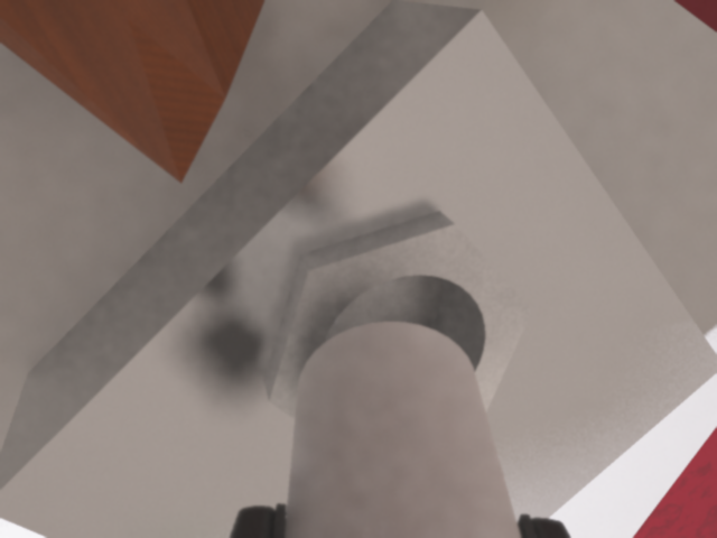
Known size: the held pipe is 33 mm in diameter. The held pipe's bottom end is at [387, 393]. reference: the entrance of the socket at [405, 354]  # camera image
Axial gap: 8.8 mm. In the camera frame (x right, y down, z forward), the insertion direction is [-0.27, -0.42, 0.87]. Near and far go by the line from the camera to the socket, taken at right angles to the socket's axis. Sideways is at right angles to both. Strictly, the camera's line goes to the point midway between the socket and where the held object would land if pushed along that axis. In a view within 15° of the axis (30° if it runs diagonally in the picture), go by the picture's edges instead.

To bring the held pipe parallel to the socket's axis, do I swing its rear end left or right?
Right
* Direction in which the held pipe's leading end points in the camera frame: [-0.02, -0.52, 0.85]
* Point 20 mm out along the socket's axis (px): [445, 417]
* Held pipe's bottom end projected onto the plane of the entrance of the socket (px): [373, 367]
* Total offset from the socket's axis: 6.9 mm
